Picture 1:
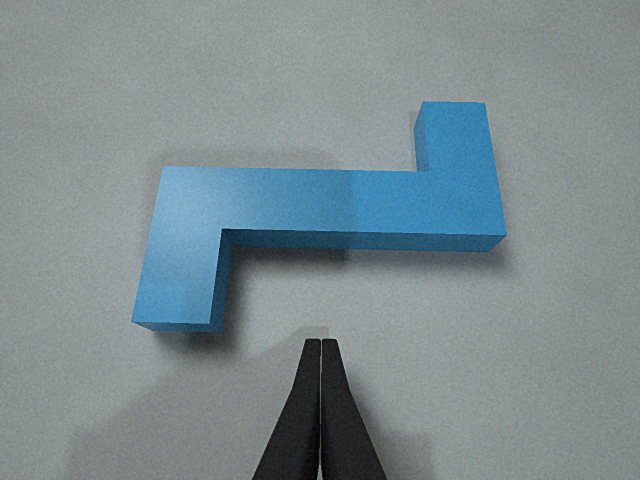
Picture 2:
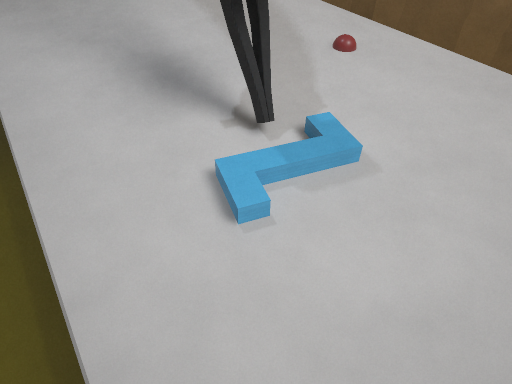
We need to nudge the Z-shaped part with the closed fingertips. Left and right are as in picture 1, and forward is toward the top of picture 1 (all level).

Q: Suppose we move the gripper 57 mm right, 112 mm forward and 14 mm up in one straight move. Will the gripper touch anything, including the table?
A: Yes
